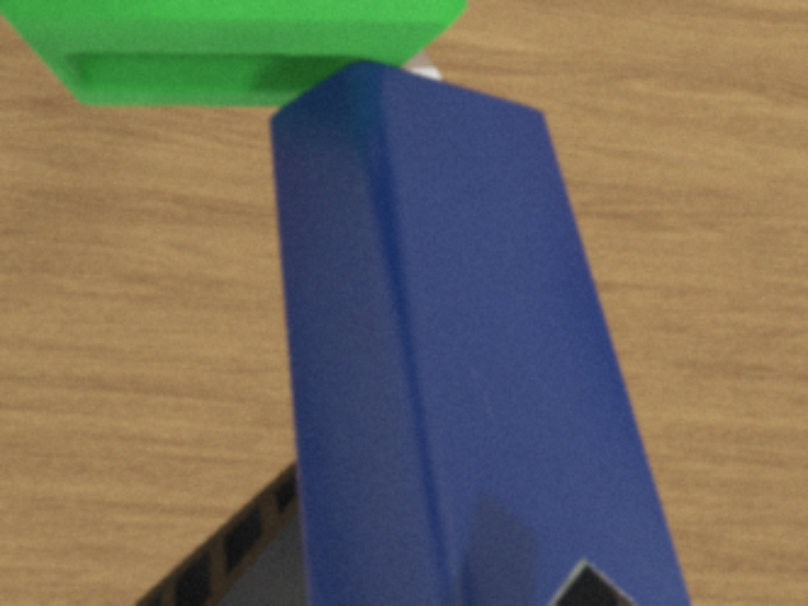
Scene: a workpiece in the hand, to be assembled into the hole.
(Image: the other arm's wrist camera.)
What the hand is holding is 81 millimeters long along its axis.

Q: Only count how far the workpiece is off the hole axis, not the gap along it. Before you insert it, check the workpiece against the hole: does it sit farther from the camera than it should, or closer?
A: Farther

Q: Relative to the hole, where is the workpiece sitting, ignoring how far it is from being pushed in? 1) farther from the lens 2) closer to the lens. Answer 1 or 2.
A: 1

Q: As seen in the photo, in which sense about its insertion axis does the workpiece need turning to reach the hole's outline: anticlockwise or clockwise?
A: anticlockwise

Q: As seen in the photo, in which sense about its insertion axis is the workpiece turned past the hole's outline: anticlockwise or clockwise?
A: clockwise

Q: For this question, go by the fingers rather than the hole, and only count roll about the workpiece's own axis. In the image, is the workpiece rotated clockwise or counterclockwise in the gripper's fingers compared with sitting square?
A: clockwise

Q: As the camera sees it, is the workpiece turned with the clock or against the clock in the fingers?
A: with

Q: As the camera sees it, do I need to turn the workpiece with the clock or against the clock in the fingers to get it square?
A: against

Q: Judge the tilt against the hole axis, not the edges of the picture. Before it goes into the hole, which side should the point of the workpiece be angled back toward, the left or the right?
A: It should be angled back toward the right.

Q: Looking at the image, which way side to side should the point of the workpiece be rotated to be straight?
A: Right

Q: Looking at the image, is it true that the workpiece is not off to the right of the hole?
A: No

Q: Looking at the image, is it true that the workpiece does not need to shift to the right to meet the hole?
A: Yes

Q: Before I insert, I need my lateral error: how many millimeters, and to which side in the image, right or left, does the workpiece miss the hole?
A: 29.3 mm, right

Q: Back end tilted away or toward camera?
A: toward
